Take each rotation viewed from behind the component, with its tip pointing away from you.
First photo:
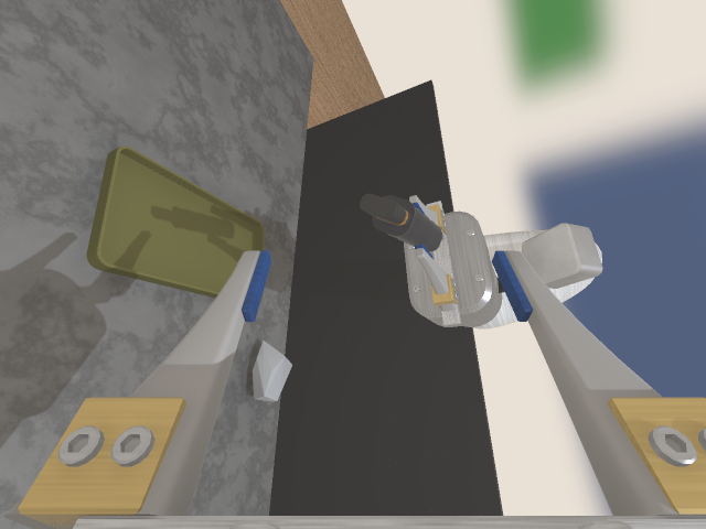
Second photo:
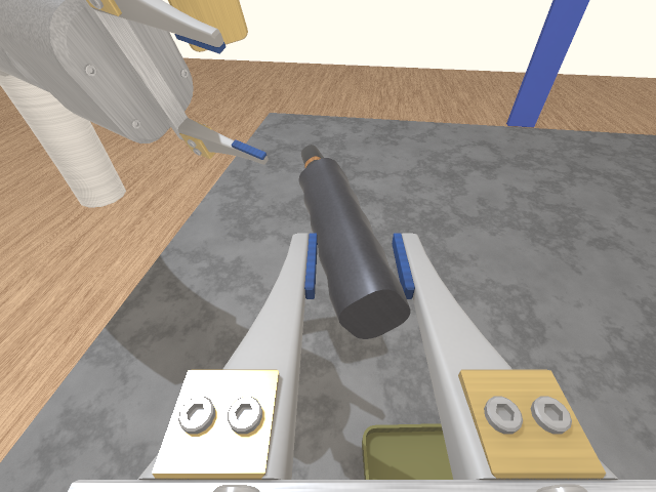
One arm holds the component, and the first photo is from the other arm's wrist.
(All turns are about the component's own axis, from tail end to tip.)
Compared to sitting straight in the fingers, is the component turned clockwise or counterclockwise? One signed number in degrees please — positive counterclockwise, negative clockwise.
32
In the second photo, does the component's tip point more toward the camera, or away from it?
away
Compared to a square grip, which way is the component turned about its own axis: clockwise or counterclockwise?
counterclockwise
